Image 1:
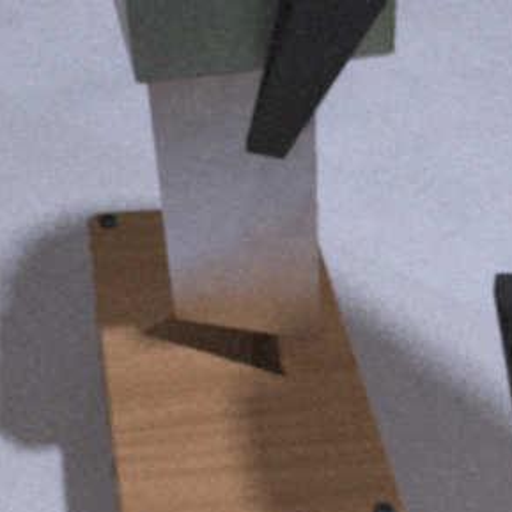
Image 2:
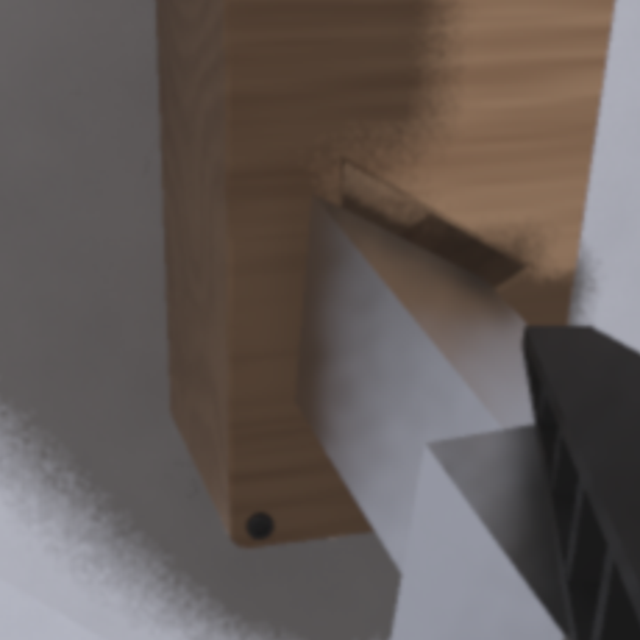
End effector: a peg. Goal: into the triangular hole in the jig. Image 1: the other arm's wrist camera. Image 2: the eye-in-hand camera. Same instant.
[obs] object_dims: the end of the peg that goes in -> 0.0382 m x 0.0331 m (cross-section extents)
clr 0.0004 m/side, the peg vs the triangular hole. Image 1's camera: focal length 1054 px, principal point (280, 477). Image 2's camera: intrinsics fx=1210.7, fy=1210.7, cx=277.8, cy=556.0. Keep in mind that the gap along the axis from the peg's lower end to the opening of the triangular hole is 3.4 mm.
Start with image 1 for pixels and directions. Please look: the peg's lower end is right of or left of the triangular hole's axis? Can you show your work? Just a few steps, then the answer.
Tip at (261, 310), triangular hole at (227, 323)
Gap along the axis ≈ 3.4 mm
Pushed straight in, it lands at (260, 320)
Its miss has a component of 32.9 px right
Scale that way ≈ 3.87 px/mm
Offset = 32.9 / 3.87 = 8.5 mm
Answer: right
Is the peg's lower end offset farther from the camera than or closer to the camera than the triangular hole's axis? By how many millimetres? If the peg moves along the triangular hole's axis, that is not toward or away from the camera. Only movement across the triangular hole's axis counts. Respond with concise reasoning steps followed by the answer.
Image 1: tip at (261, 310), triangular hole at (227, 323)
Image 2: tip at (362, 292), triangular hole at (405, 279)
Let g be the gap along the axis, d the offset away from image 1's camera, and s the offset to the right in image 1
s ≈ 8.5 mm
In image 1 it looks 3.8 mm out along the axis: 0.74 g + 0.68 d - 0.01 s = 3.8
In image 2 it looks 6.1 mm across the axis (down is positive): 0.86 d + 0.5 s = 6.1
Solving: g = 3.3 mm, d = 2.2 mm
Answer: 2.2 mm farther
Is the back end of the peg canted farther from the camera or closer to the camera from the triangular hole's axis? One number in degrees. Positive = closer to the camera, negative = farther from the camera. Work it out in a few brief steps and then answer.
Tip at (261, 310)
50 mm back along its center line: (249, 120)
If it were straight, that would be at (274, 139)
The difference has a component of 20.9 px farther from the camera
At about 2.55 px/mm, that's 20.9 / 2.55 = 8.2 mm
Its back end leans asin(8.2 / 50) = 9° that way, so its tip points closer to the camera
Answer: -9
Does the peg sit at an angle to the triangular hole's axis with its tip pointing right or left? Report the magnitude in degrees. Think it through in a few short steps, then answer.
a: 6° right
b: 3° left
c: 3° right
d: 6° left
Tip at (261, 310)
50 mm back along its center line: (249, 120)
If it were straight, that would be at (274, 139)
The difference has a component of 25.3 px left
At about 4.49 px/mm, that's 25.3 / 4.49 = 5.6 mm
Its back end leans asin(5.6 / 50) = 6° that way, so its tip points right
Answer: a
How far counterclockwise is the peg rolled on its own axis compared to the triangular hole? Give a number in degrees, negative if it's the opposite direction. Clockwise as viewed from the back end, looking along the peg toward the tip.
1
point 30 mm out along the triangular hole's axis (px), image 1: (231, 229)
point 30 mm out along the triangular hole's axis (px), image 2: (477, 344)
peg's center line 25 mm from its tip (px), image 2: (426, 374)
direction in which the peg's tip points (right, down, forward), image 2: [-0.34, -0.65, 0.68]
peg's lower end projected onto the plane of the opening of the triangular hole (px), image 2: (356, 285)
